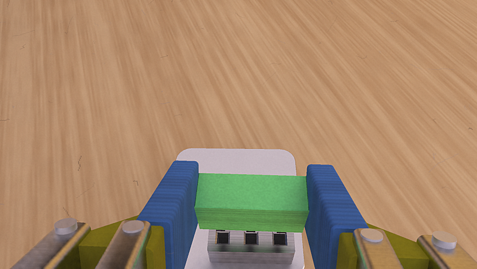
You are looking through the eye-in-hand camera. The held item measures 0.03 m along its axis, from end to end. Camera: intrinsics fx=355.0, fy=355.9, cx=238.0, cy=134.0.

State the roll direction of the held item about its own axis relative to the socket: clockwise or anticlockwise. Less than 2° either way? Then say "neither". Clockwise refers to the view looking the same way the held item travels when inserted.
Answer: neither
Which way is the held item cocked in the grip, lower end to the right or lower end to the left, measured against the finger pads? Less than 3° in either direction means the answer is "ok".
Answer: ok
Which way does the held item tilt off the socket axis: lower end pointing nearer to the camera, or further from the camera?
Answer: Further
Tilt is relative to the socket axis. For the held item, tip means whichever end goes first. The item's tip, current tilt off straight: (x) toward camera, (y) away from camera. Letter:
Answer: y
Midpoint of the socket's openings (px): (251, 237)
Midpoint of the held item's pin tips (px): (250, 227)
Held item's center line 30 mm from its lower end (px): (251, 191)
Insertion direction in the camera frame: [0.02, 0.63, 0.77]
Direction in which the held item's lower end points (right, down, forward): [0.02, 0.61, 0.79]
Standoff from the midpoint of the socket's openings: 10 mm
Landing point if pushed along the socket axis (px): (250, 237)
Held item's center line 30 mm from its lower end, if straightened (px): (251, 189)
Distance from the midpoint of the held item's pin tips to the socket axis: 0 mm
